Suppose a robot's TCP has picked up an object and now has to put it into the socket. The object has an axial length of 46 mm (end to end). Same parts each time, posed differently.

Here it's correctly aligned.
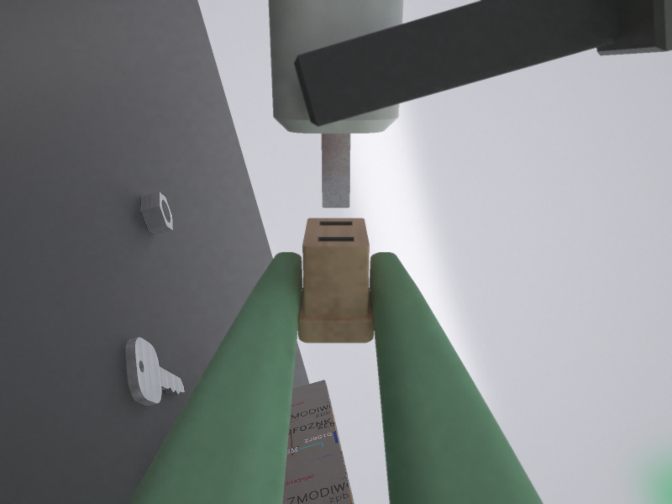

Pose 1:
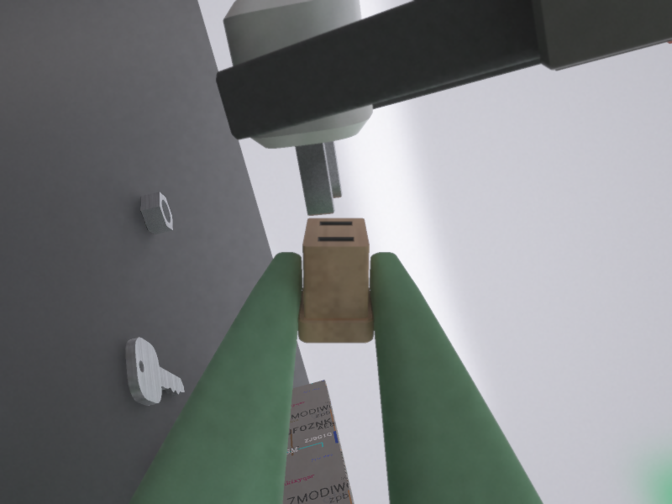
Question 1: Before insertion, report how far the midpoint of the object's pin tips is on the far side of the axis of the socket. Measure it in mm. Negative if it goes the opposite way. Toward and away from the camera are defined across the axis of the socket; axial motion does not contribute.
1

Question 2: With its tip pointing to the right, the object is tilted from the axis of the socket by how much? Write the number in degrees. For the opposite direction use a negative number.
9

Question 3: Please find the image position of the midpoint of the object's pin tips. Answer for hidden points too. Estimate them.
(326, 205)

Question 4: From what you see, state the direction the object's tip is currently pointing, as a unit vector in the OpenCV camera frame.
[0.15, 0.92, 0.37]

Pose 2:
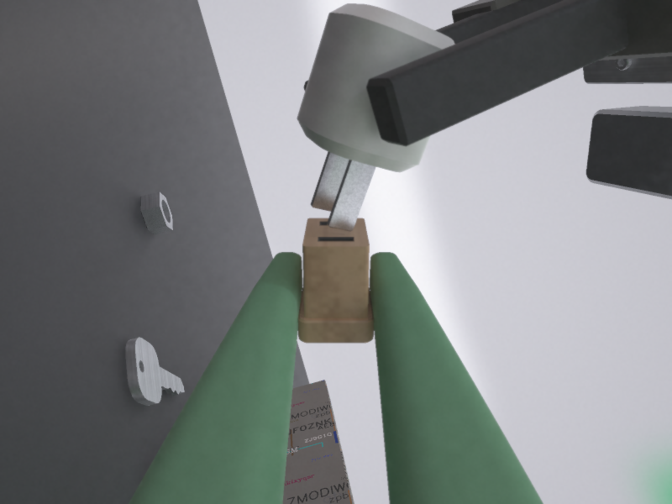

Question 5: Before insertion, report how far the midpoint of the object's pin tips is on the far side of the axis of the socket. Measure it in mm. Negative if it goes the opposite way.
1

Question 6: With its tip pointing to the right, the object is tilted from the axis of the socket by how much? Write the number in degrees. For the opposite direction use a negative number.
-19

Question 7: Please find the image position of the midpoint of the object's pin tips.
(330, 218)

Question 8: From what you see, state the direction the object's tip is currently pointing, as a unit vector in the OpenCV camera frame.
[-0.32, 0.89, 0.33]

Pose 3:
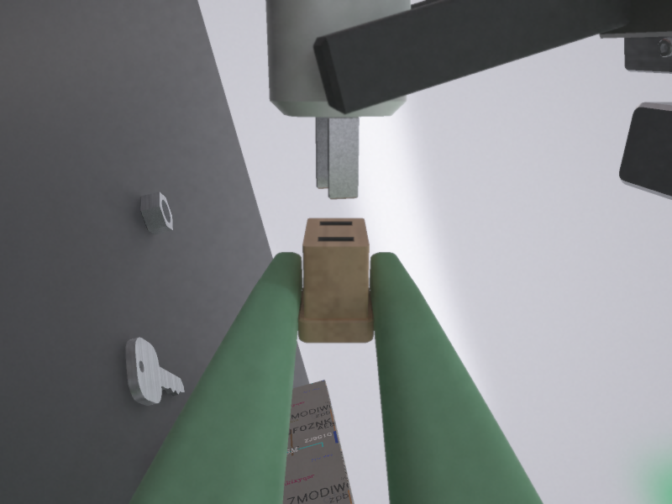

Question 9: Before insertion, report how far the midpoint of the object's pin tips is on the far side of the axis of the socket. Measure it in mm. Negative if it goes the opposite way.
-6

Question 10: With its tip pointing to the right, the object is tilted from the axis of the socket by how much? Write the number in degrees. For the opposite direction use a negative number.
0

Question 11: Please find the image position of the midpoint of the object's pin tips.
(336, 193)

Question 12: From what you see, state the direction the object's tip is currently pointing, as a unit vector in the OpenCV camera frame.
[0.00, 0.95, 0.30]

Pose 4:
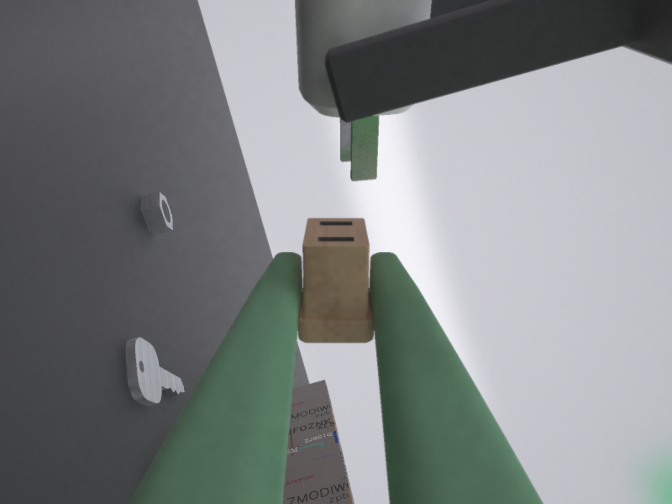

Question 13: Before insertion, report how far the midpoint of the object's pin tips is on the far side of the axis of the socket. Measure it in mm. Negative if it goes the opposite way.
11

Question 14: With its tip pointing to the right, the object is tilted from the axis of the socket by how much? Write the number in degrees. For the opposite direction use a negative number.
0

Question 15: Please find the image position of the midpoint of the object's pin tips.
(357, 170)

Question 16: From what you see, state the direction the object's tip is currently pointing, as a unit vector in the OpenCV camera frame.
[0.01, 0.85, 0.53]

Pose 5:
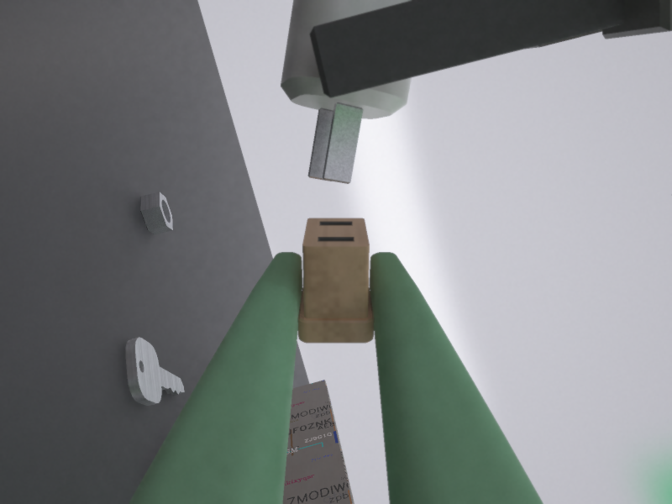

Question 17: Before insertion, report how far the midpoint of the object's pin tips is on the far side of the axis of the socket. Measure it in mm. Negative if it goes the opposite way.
0

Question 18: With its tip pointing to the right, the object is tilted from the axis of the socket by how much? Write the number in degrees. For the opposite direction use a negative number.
-10

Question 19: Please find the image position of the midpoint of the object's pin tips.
(328, 180)

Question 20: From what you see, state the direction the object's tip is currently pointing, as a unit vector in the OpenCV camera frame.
[-0.17, 0.98, 0.13]
